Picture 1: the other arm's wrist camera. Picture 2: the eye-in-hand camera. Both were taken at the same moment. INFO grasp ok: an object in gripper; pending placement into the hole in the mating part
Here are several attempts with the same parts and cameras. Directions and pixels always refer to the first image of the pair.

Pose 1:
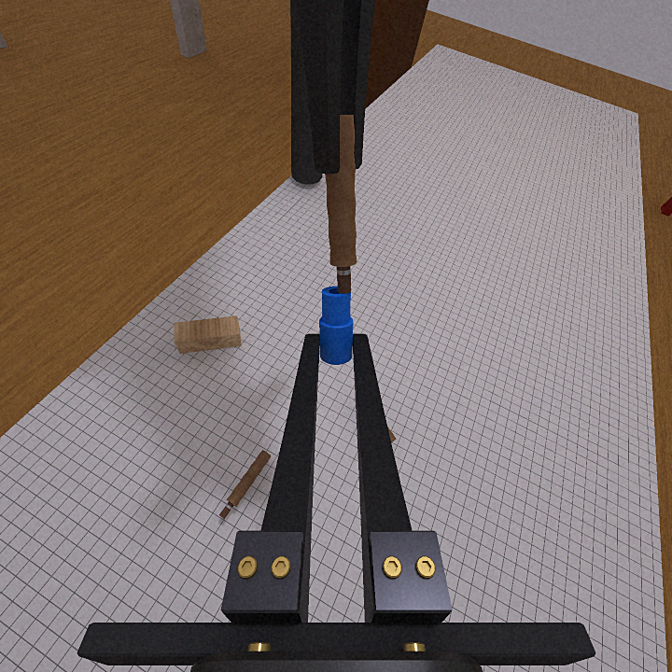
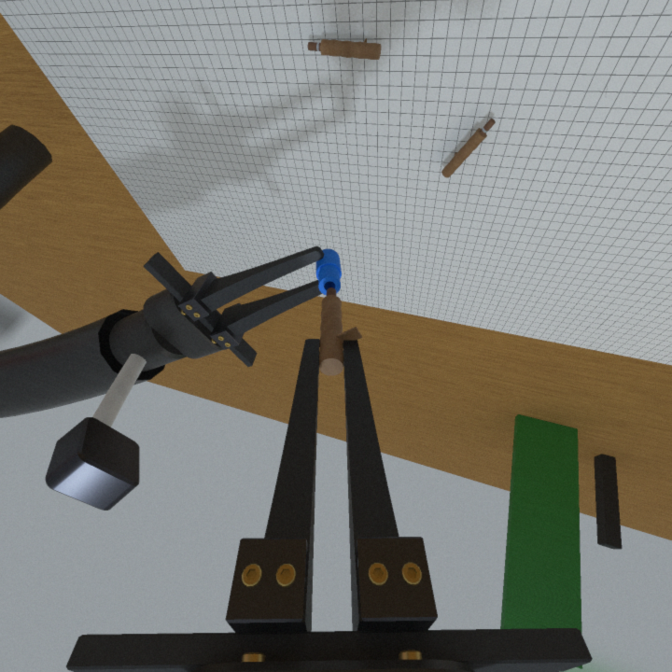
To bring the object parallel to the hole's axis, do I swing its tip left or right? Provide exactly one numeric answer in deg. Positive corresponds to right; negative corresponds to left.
-3
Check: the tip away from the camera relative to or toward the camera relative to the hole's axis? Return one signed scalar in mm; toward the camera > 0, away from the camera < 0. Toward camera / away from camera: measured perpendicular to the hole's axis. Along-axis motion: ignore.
0.9
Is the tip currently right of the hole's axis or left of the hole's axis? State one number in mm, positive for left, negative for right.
-3.8
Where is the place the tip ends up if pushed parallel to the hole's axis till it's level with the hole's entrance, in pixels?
(344, 291)

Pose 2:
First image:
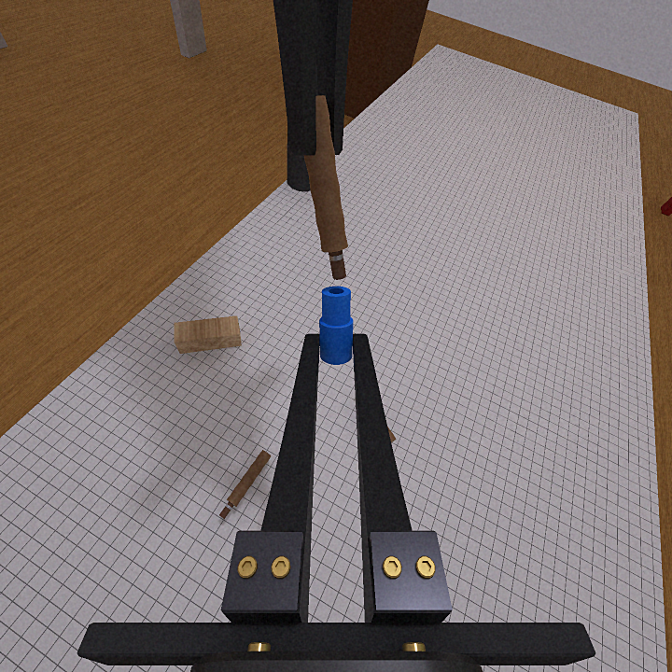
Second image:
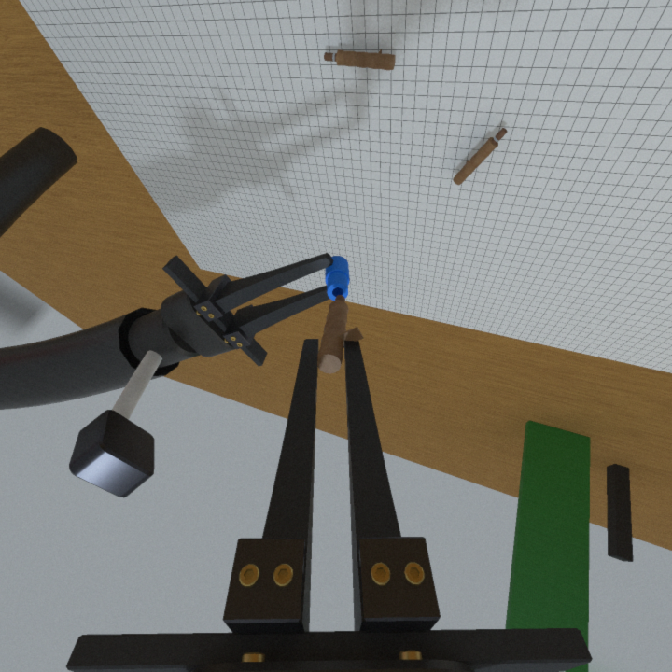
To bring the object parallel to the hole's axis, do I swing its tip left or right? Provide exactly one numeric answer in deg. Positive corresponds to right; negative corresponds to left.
-9
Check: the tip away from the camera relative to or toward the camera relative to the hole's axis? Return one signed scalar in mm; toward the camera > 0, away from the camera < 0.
-0.8
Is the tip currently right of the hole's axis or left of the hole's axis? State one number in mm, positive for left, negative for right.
-1.5
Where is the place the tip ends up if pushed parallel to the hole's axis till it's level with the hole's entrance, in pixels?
(339, 290)

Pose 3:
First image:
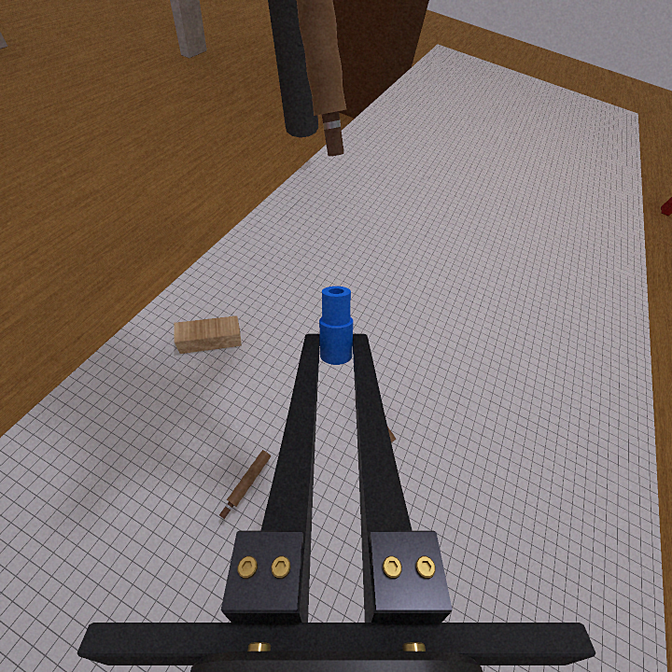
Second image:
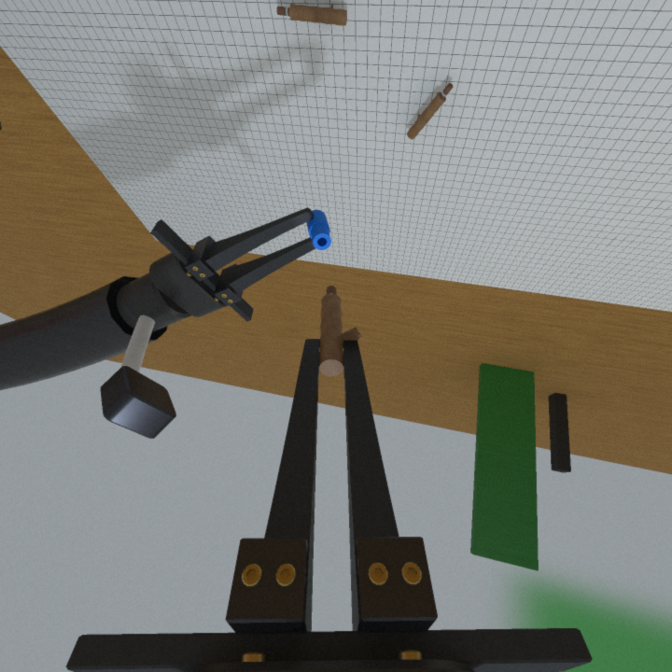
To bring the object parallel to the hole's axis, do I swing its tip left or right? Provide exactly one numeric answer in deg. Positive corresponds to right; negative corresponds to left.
-9
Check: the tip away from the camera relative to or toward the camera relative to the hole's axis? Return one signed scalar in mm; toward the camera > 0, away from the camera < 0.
2.1
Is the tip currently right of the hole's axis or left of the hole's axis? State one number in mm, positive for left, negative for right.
0.2
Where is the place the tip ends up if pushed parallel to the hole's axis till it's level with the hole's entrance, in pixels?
(335, 292)

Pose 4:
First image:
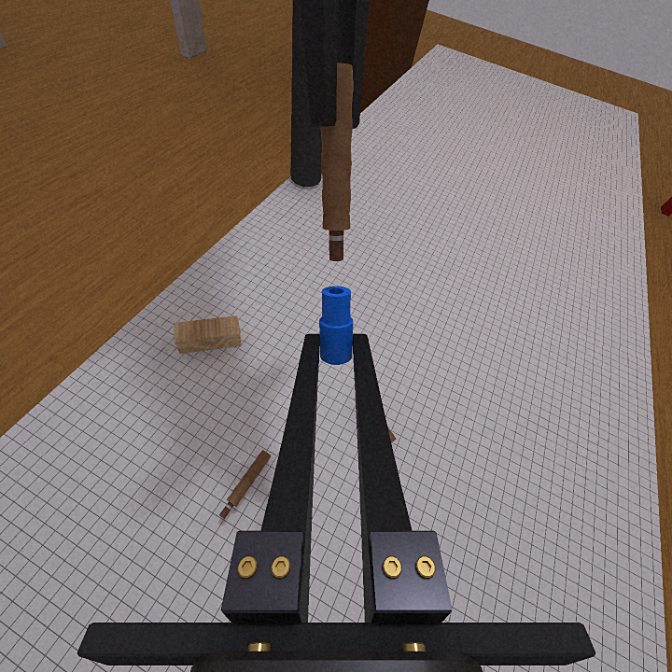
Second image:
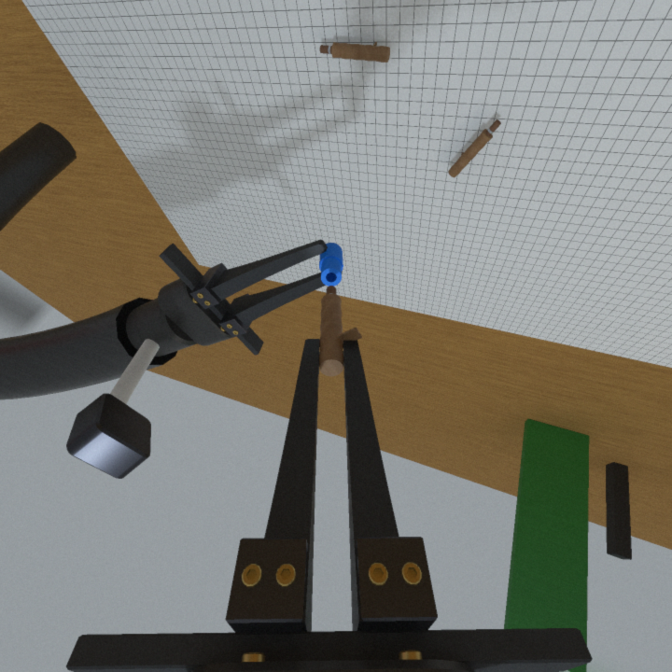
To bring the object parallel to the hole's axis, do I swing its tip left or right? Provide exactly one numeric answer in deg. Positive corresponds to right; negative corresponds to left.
0
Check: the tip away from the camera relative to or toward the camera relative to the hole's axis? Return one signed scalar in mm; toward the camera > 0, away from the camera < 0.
0.0
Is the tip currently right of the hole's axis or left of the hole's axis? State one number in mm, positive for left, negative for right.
0.0
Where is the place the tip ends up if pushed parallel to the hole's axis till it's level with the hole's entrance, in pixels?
(336, 291)

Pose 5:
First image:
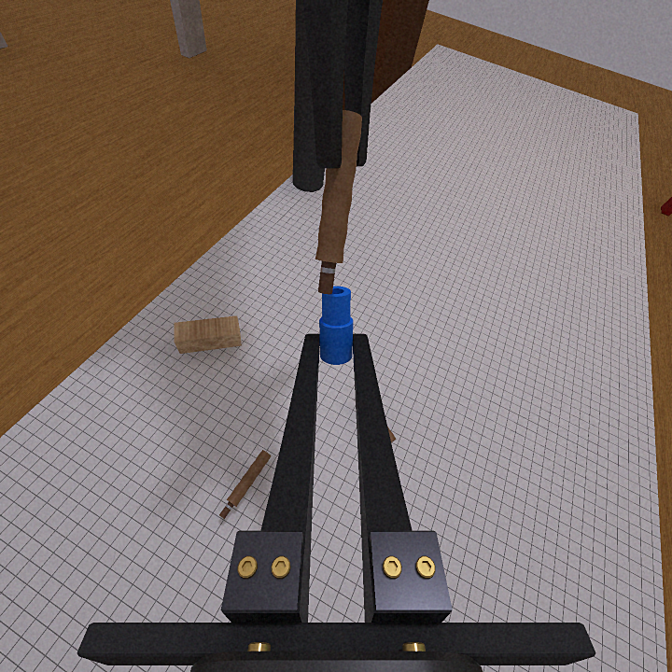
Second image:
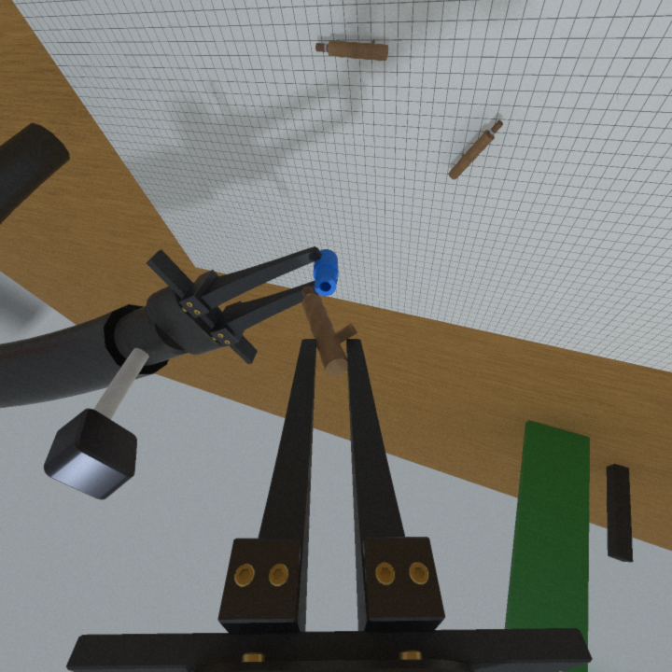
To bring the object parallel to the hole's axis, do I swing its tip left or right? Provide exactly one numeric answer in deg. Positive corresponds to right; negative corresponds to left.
8
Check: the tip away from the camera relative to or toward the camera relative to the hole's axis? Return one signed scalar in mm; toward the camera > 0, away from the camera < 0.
10.1
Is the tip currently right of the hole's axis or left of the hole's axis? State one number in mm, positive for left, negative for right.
5.1
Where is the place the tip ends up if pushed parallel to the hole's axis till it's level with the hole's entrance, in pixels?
(325, 299)
